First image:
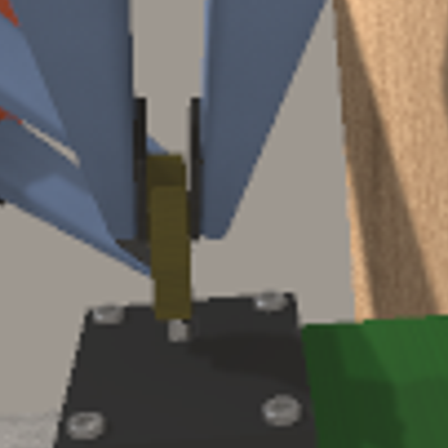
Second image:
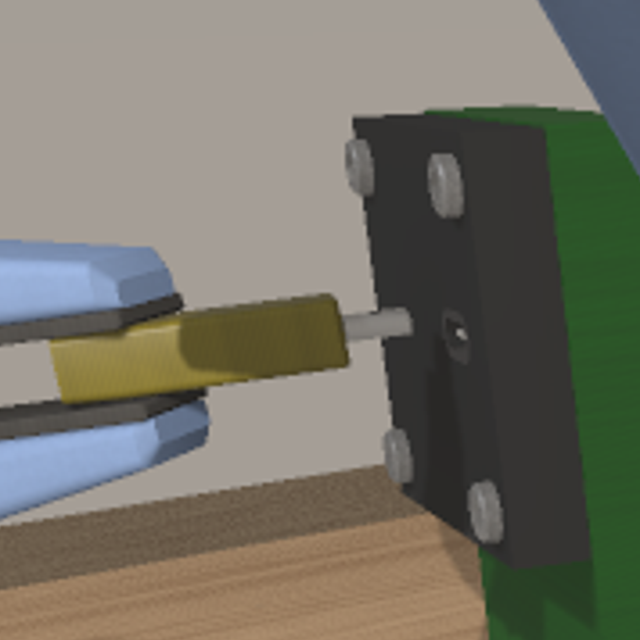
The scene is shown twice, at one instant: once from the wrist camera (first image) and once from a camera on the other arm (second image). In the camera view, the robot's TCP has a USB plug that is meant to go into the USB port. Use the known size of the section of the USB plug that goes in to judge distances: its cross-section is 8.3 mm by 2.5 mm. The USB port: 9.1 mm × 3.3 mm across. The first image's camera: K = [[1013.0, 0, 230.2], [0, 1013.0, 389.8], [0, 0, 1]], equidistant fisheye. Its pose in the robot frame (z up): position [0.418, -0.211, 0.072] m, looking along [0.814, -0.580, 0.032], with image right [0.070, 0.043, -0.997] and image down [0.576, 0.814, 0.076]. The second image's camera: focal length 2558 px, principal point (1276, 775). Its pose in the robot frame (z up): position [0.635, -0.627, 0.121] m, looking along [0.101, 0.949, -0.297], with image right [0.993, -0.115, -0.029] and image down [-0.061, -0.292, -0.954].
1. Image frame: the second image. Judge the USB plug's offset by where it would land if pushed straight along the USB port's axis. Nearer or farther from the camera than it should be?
farther

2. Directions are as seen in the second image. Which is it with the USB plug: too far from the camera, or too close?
Too far from the camera, 6.2 mm.

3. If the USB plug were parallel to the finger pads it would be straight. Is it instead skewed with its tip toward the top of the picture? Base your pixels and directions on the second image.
No

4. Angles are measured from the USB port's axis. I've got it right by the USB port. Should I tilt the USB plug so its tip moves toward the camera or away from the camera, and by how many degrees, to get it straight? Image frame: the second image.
Tip away from the camera, 8.6°

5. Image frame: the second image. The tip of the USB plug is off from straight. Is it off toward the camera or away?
toward

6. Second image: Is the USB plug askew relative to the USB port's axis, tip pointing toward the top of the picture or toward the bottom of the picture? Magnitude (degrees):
2.8 degrees up

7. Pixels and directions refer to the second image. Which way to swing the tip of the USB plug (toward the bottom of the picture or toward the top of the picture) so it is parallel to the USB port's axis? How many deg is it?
2.8 degrees down

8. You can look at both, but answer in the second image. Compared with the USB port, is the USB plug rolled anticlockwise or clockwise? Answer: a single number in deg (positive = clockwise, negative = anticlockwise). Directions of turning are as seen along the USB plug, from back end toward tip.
-2.6
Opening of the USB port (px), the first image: (184, 328)
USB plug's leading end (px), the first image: (175, 329)
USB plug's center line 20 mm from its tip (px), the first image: (170, 242)
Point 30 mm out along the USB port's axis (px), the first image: (168, 190)
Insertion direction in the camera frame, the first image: [0.08, 0.85, 0.51]
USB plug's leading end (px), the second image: (409, 320)
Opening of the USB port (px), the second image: (456, 336)
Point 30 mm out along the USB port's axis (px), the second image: (157, 362)
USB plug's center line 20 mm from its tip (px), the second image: (214, 346)
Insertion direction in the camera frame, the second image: [0.86, -0.17, 0.47]
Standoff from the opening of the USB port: 3.4 mm
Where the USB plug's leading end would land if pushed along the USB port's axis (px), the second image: (440, 317)
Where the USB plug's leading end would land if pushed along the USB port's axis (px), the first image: (176, 344)
